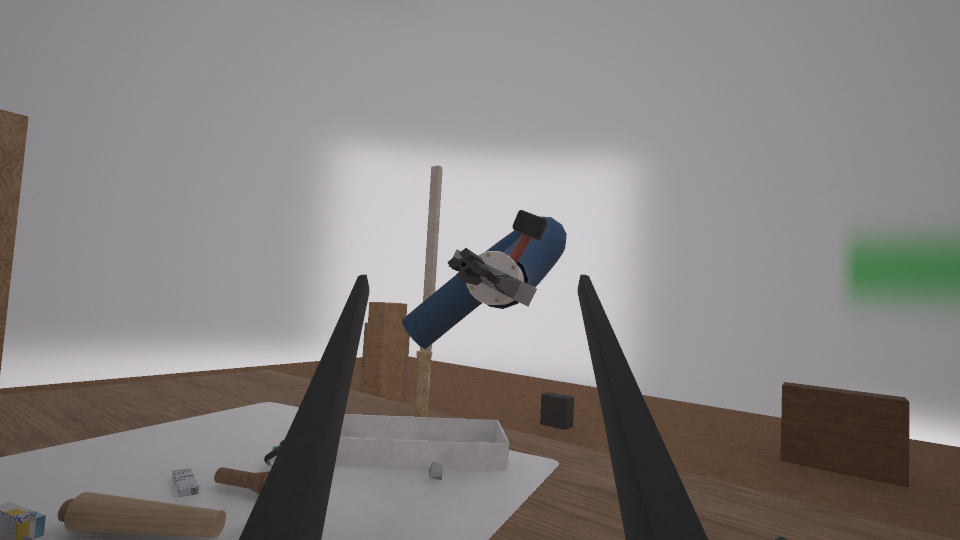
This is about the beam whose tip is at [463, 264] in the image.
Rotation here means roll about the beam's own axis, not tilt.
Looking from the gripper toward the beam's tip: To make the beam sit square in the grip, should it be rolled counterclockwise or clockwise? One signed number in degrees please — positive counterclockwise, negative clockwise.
-26
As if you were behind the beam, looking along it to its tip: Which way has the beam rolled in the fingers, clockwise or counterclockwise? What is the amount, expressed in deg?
26° counterclockwise
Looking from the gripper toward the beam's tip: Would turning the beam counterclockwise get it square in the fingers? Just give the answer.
no
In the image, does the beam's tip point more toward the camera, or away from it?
toward
